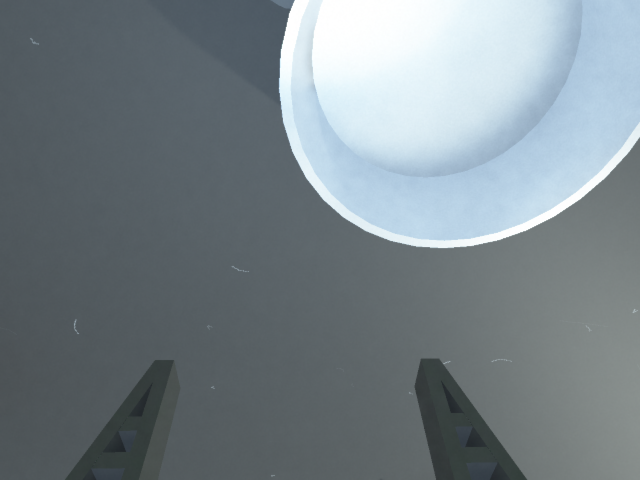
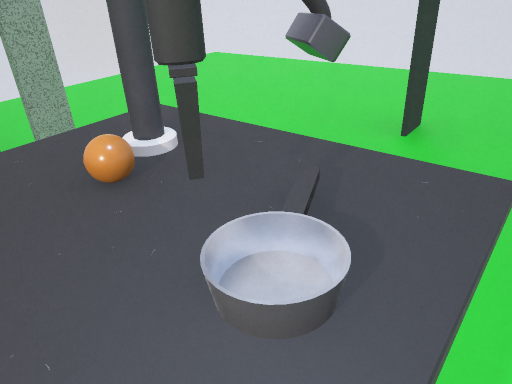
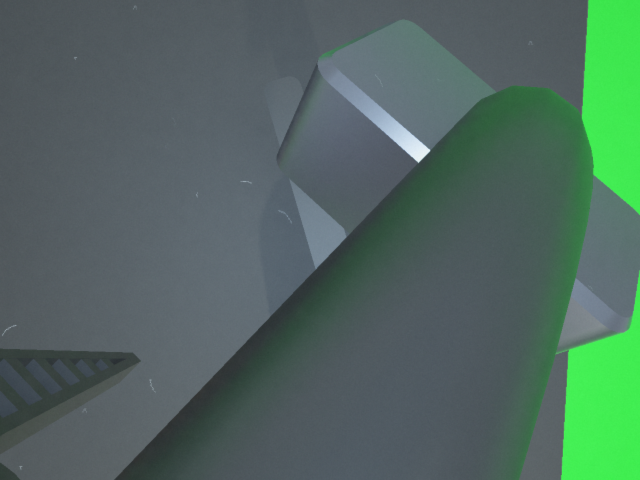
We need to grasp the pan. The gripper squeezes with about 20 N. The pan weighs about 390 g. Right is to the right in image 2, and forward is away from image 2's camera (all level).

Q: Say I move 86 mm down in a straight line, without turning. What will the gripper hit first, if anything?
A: The pan
